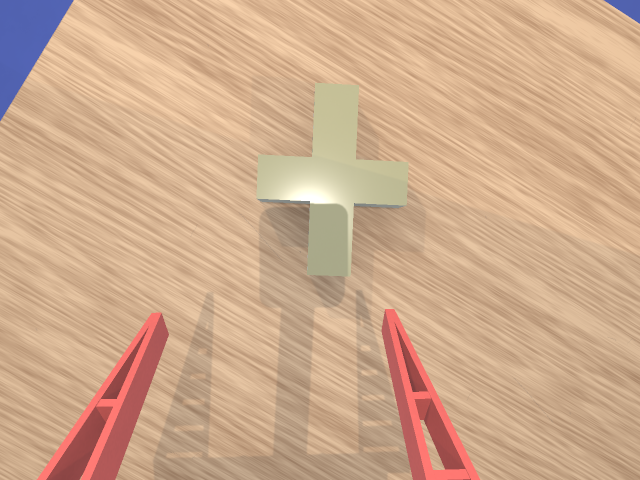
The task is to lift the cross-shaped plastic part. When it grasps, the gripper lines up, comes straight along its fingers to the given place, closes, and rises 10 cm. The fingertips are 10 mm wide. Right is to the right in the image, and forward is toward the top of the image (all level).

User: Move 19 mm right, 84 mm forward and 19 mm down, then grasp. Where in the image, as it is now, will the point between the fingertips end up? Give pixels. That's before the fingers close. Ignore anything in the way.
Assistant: (332, 74)

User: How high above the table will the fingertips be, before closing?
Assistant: 51 mm

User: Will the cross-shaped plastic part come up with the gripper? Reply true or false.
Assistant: false

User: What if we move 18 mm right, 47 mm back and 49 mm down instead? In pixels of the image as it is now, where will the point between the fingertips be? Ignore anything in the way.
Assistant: (324, 400)

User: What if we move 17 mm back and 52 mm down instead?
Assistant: (285, 331)

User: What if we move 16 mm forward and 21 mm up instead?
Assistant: (267, 277)

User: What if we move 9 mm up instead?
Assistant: (272, 329)
